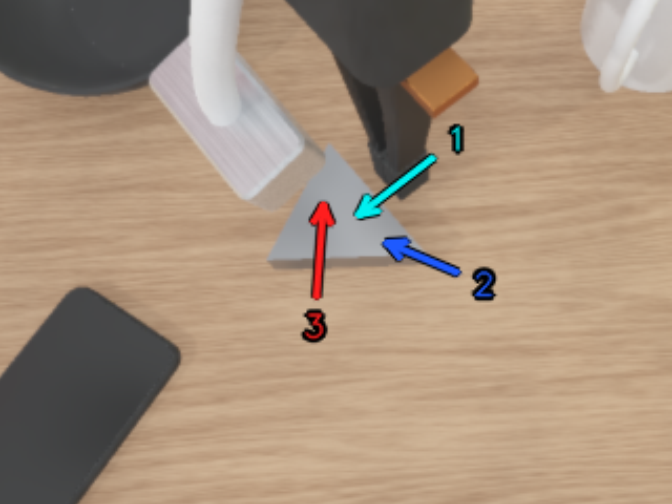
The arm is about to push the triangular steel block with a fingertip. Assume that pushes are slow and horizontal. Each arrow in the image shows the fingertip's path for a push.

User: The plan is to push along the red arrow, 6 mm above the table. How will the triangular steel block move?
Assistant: It slides, and turns clockwise by about 55° (seen from above).
